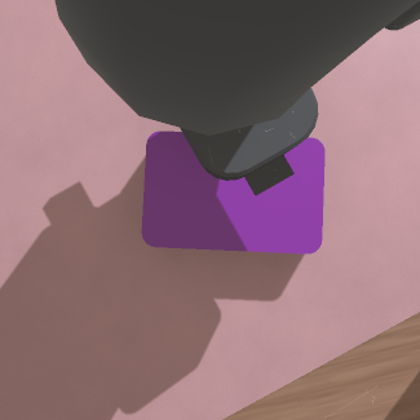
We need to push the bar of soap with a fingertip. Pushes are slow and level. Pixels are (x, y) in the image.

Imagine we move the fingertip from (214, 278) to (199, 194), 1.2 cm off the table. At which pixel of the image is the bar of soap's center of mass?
(233, 192)

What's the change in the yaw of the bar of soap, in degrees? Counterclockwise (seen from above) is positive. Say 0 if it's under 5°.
-29
